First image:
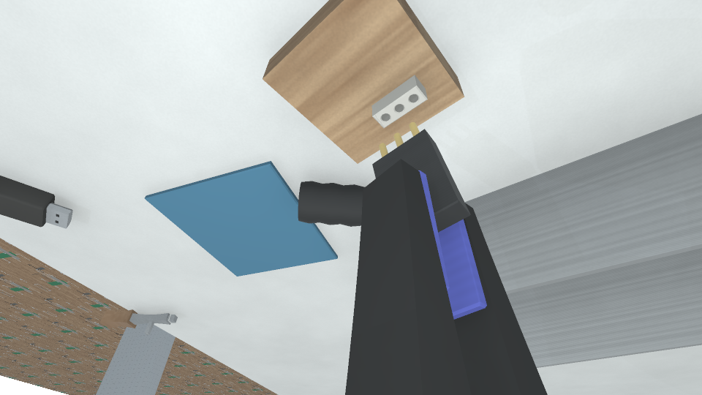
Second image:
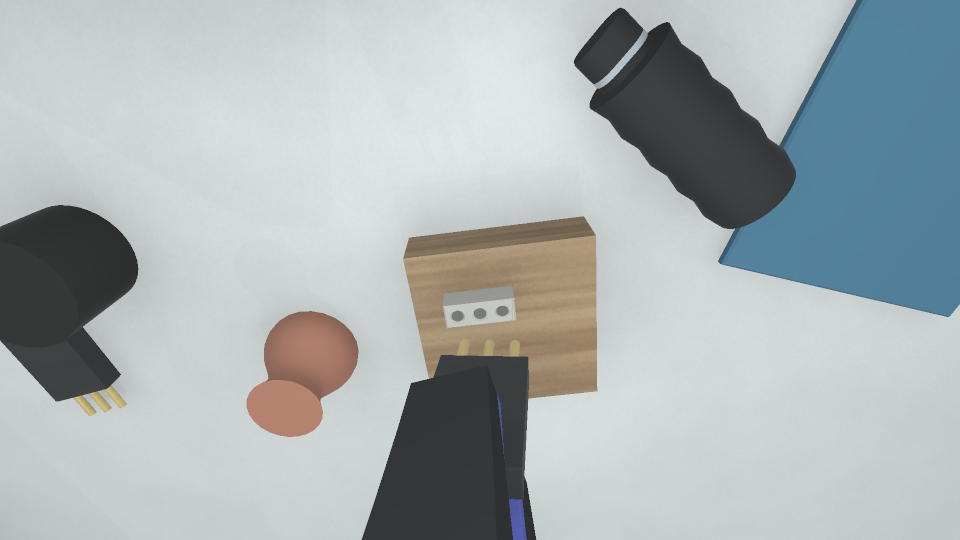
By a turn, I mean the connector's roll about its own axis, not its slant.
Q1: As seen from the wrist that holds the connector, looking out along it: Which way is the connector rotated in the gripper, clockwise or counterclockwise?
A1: Clockwise
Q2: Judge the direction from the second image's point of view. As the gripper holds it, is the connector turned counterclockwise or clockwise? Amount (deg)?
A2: Clockwise, 12 degrees
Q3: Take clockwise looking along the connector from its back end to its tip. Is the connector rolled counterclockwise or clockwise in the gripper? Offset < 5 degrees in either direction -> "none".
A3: Clockwise
